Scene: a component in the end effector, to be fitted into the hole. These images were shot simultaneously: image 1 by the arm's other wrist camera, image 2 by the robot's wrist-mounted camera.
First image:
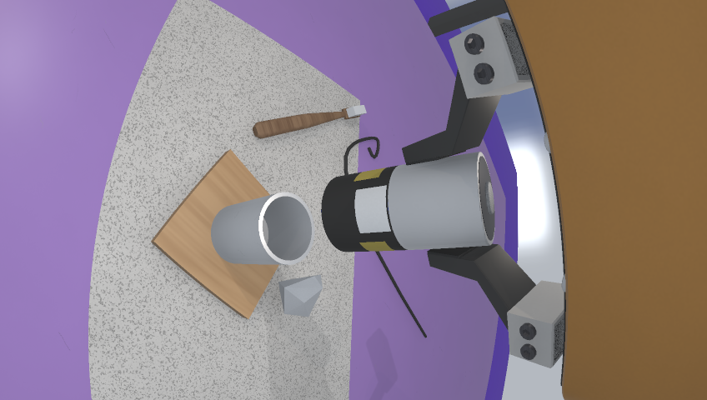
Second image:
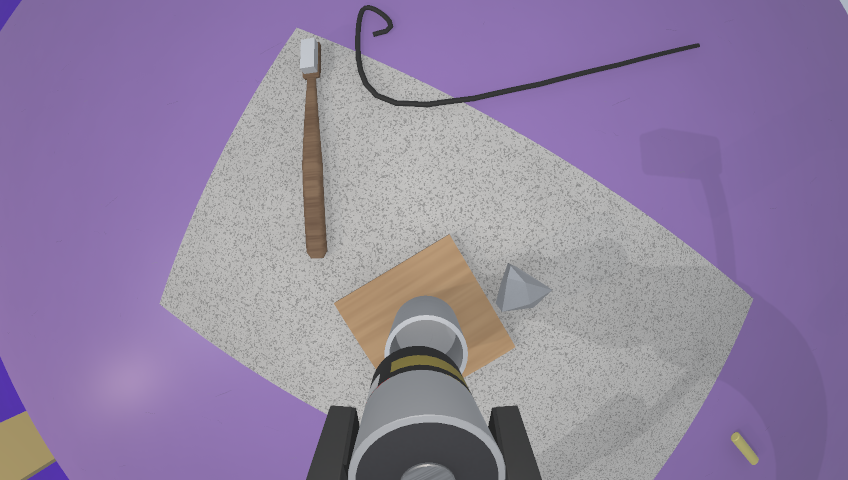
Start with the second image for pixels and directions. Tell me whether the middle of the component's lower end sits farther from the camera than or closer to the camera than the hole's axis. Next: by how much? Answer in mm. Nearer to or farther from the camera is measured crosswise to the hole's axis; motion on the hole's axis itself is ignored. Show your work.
The second image: tip at [417, 389], hole at [426, 355]
The first image: tip at [344, 213], hole at [288, 228]
Let g be the gap along the axis, d the offset away from the second image's camera, and s the offset to the right in the second image
s ≈ -3.3 mm
In the second image it looks 12.4 mm out along the axis: 0.32 g + 0.95 d + 0.03 s = 12.4
In the first image it looks 24.7 mm out along the axis: 0.65 g - 0.74 d + 0.16 s = 24.7
Solving: g = 38.9 mm, d = 0.1 mm
So: 0.1 mm farther
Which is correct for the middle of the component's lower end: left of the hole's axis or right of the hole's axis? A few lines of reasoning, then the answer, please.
Tip at [417, 389], hole at [426, 355]
Gap along the axis ≈ 39.1 mm
Pushed straight in, it lands at [419, 355]
Its miss has a component of 7.2 px left
Scale that way ≈ 2.21 px/mm
Offset = 7.2 / 2.21 = 3.3 mm
So: Left
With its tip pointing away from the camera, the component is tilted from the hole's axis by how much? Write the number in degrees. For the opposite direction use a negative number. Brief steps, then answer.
If it were straight, the component would be seen about 24° from end-on
It's seen about 20° from end-on
Its back end leans 24 - 20 = 4° closer to the camera, so its tip points farther from the camera
So: 4
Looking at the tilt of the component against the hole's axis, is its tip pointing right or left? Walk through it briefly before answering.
Tip at [417, 389]
50 mm back along its center line: [424, 459]
If it were straight, that would be at [414, 470]
The difference has a component of 10.5 px right
At about 4.3 px/mm, that's 10.5 / 4.3 = 2.4 mm
Its back end leans asin(2.4 / 50) = 3° that way, so its tip points left
So: Left
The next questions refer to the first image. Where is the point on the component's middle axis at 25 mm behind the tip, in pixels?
[396, 208]
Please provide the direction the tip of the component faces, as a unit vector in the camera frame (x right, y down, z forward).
[-0.83, 0.11, 0.54]
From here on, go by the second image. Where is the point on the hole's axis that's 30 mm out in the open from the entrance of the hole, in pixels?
[426, 380]
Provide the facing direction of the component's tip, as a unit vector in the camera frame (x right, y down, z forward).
[-0.05, 0.05, 1.00]
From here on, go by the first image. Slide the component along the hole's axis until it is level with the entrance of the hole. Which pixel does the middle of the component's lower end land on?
[286, 222]
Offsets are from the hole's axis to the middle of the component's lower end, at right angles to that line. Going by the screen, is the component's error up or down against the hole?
The error is up on the screen.
